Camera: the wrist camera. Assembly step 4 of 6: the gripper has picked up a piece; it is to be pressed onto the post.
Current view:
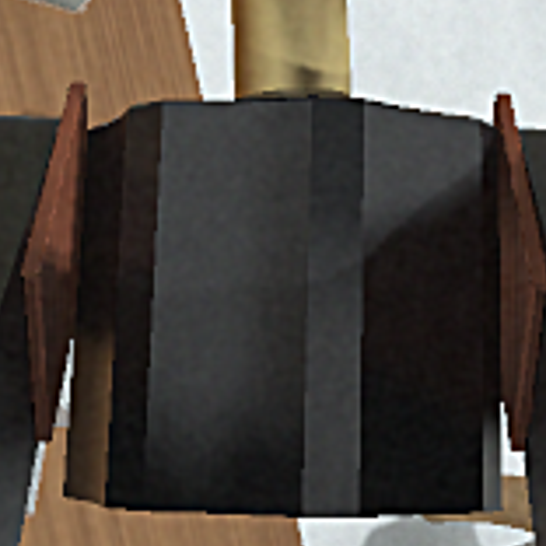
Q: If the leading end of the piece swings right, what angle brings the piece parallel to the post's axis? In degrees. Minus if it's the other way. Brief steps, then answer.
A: Leading end at (296, 133)
20 mm back along its center line: (288, 453)
If it were straight, that would be at (310, 453)
The difference has a component of 22.1 px left
At about 16.11 px/mm, that's 22.1 / 16.11 = 1.4 mm
Its tail end leans asin(1.4 / 20) = 4° that way, so its leading end points right
Final answer: -4
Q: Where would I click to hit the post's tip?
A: (293, 100)
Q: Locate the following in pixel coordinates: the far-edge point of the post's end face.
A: (294, 111)
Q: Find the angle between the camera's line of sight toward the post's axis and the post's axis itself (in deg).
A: 79
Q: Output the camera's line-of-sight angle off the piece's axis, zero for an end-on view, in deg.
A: 80
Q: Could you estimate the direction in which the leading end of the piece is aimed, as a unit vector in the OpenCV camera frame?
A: [0.02, -0.96, 0.28]
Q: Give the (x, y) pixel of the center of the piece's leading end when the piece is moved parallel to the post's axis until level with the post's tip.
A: (294, 98)
